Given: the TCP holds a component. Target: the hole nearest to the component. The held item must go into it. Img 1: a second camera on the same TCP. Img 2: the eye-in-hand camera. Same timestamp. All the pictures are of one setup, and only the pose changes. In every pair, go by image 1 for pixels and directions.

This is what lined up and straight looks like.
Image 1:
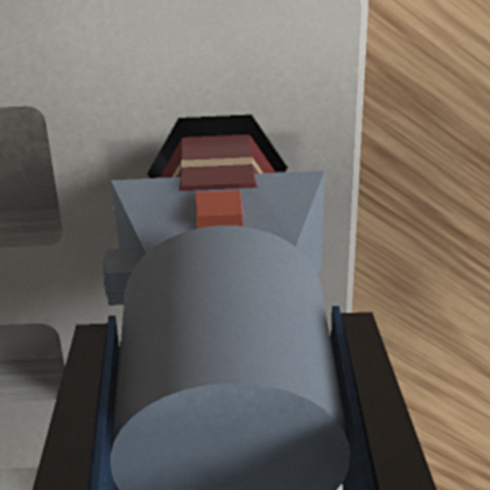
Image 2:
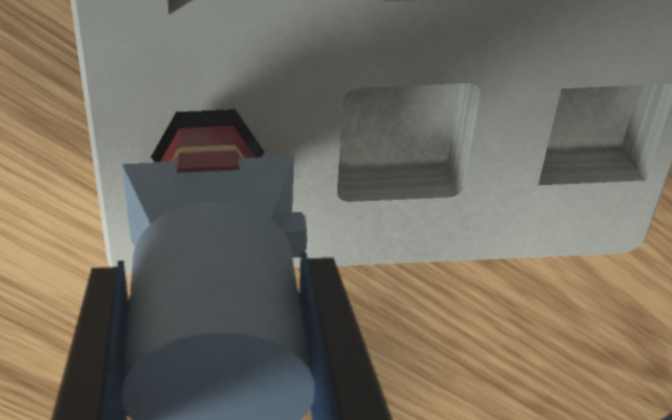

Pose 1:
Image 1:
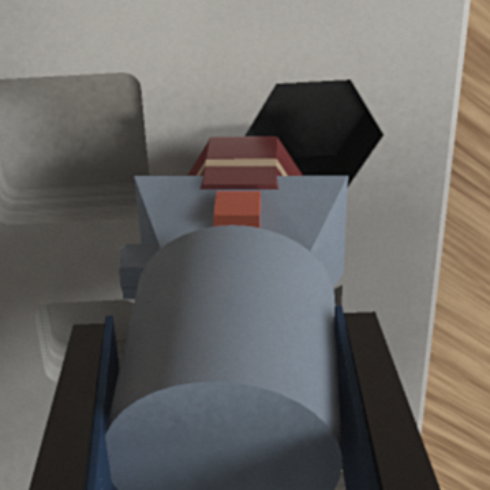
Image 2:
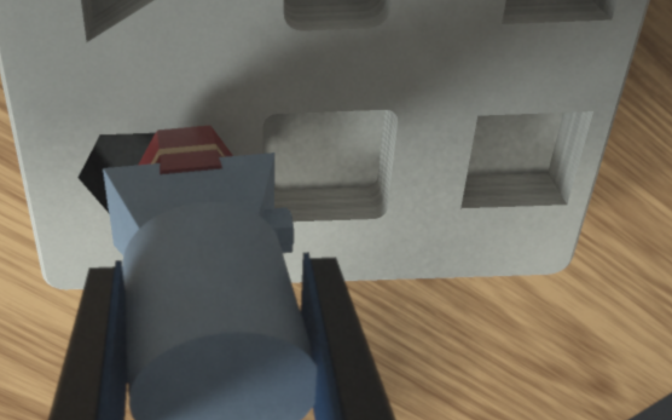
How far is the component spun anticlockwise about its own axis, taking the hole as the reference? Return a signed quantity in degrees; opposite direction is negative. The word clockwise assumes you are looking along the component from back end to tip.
0

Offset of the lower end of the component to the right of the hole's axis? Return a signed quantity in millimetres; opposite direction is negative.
-12.4

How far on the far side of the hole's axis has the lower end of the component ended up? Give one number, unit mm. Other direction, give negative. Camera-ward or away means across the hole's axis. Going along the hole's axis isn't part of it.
+3.4

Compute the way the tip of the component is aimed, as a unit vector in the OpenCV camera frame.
[0.07, -0.58, 0.81]
